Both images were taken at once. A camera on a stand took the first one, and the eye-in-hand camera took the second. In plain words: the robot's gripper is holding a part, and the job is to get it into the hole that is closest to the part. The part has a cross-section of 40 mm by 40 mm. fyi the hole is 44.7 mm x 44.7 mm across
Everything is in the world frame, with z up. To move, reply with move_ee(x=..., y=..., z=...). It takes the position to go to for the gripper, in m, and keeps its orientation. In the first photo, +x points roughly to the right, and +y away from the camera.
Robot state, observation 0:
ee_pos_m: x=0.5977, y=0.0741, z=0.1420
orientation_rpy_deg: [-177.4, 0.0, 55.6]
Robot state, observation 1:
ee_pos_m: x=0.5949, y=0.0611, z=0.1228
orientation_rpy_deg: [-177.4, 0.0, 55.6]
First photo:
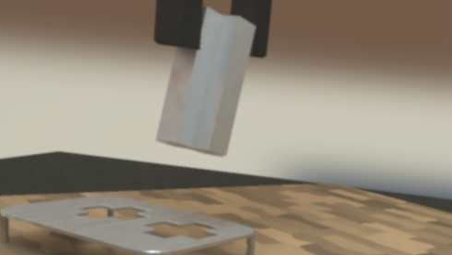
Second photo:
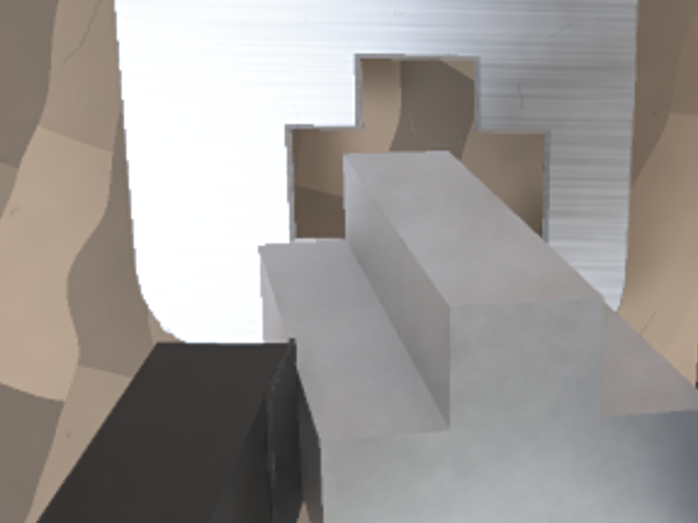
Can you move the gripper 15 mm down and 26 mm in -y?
move_ee(x=0.5949, y=0.0351, z=0.1078)

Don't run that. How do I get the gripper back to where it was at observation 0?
move_ee(x=0.5977, y=0.0741, z=0.1420)
